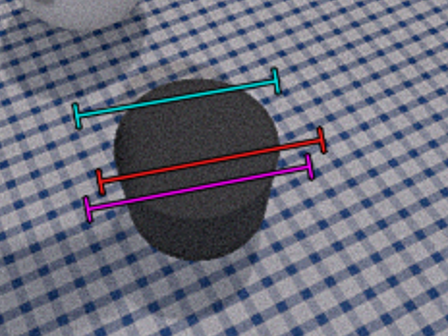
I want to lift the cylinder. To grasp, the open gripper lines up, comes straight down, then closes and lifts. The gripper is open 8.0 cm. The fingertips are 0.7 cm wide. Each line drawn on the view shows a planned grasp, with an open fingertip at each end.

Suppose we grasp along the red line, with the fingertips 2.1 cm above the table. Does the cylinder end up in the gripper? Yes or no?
Yes
